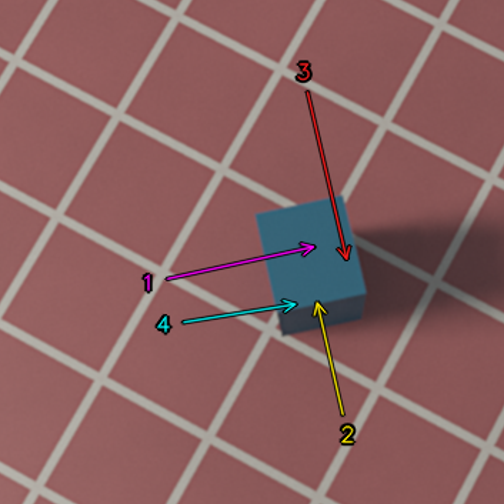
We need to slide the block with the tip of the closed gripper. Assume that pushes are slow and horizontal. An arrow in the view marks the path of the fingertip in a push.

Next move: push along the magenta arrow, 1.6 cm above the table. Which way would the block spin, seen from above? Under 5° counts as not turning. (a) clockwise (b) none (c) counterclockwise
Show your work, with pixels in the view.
The push goes from [167, 278] to [313, 247].
In the view, it goes mostly right.
The center of mass is at [310, 269].
The push's line passes above the center of mass.
Pushing right, above the center of mass, turns it clockwise.
Answer: a
